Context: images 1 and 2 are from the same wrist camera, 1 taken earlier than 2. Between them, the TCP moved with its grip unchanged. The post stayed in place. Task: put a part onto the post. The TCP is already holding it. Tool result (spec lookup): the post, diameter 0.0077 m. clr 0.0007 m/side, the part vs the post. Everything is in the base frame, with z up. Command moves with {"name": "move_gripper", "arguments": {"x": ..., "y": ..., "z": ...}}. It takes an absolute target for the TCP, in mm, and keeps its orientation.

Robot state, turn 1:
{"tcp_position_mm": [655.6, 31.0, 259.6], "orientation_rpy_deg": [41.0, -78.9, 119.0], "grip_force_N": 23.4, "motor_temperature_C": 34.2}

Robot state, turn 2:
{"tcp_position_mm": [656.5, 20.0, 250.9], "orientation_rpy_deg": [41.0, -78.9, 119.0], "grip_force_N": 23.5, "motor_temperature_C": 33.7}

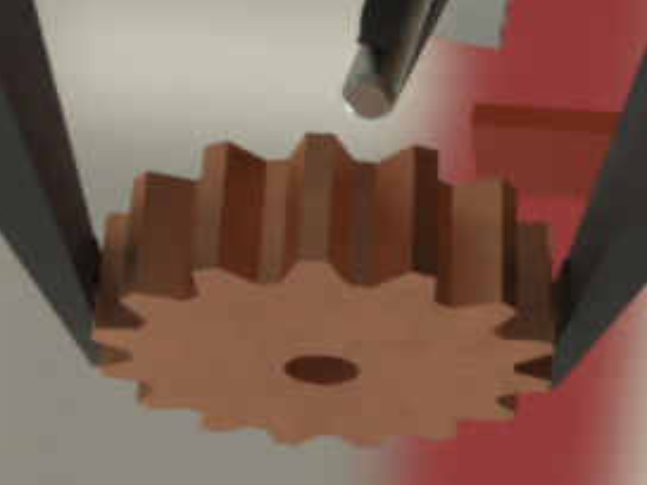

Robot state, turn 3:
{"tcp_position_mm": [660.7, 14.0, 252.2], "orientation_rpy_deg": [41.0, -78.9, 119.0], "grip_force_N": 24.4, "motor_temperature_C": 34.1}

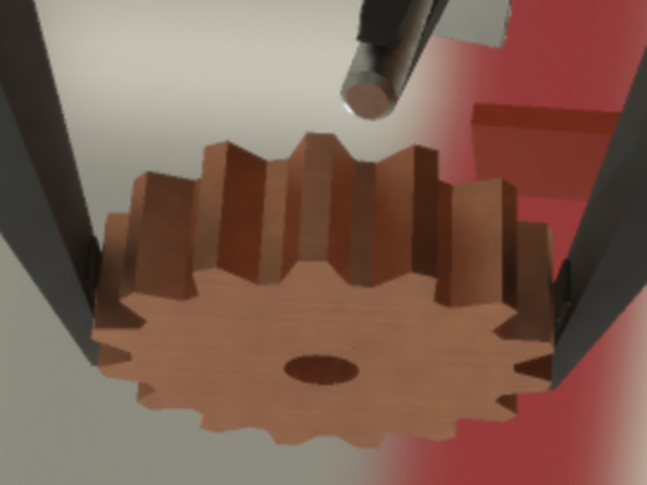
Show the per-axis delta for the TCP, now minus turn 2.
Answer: [4.2, -6.0, 1.3]

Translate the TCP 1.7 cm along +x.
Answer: {"name": "move_gripper", "arguments": {"x": 677.7, "y": 14.0, "z": 252.2}}

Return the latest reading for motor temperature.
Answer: 34.1 C
